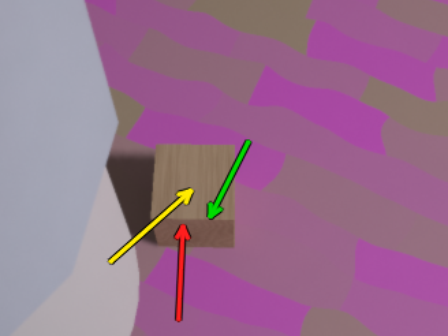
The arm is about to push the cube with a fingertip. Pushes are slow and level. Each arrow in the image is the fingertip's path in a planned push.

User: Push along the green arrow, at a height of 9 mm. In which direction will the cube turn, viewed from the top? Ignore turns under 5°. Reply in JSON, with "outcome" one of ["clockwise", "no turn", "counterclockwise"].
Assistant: {"outcome": "clockwise"}

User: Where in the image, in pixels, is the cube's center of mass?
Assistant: (195, 196)

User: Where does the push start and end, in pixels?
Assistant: From (248, 141) to (210, 216)
